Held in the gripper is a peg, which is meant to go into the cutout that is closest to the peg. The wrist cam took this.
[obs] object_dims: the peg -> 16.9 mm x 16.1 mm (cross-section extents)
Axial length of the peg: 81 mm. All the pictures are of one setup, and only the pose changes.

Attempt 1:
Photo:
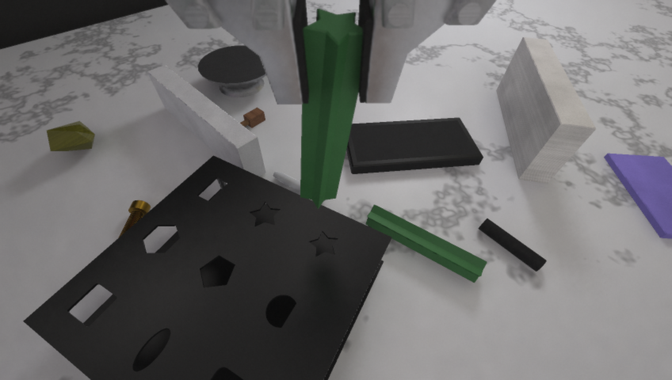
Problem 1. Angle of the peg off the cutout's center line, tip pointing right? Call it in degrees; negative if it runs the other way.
-5

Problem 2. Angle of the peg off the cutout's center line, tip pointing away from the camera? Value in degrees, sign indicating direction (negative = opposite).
6
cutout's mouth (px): (324, 244)
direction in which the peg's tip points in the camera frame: [-0.11, 0.54, 0.84]

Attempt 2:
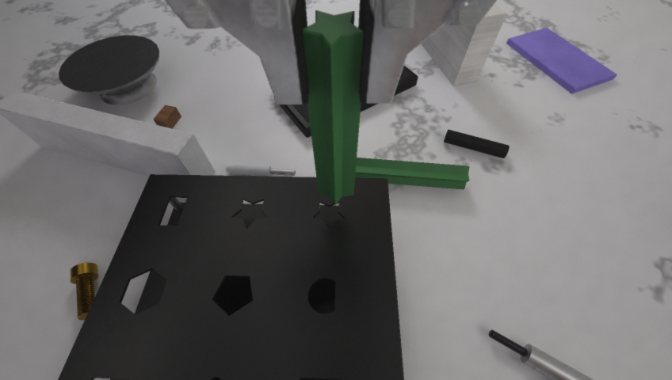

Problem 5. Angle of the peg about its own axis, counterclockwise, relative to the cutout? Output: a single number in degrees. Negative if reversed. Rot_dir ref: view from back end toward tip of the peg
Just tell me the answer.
-2

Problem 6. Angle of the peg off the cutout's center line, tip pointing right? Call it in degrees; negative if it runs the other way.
0

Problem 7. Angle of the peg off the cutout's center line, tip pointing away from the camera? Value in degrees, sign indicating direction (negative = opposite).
2
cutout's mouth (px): (328, 213)
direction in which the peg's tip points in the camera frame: [0.01, 0.51, 0.86]

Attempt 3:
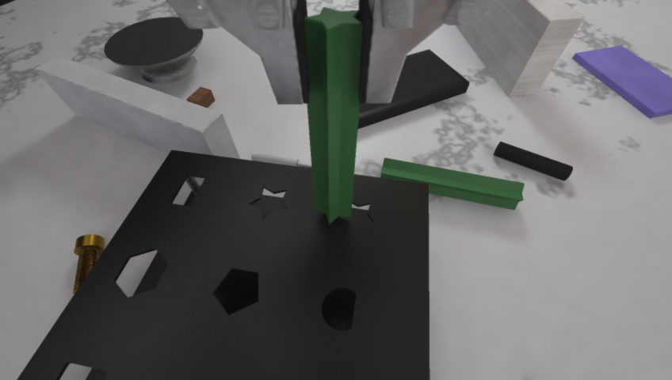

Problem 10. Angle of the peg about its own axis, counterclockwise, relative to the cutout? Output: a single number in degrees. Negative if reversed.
-3

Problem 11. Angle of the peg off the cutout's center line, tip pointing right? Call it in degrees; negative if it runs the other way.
-1

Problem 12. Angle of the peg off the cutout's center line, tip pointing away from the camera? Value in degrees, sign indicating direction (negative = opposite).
-6
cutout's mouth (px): (356, 214)
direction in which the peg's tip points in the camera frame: [-0.01, 0.66, 0.75]
